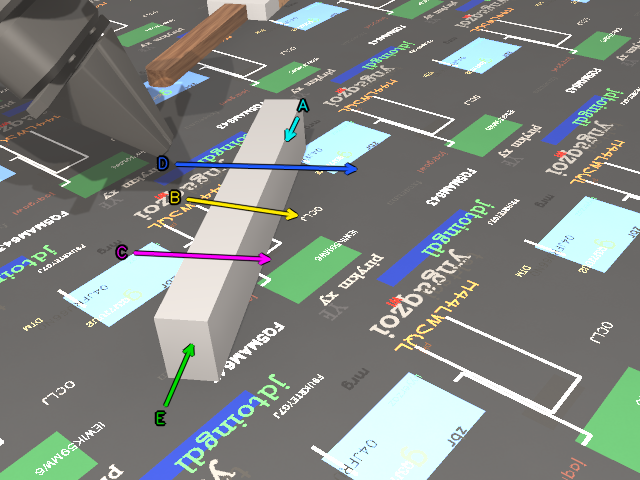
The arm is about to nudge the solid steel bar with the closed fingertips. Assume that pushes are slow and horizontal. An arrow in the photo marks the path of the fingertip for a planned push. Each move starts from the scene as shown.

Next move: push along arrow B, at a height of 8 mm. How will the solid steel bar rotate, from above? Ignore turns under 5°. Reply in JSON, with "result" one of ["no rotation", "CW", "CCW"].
{"result": "CW"}

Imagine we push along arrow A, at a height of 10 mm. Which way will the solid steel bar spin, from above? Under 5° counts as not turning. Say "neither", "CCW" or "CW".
neither

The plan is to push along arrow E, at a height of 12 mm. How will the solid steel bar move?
It slides along with almost no turn.
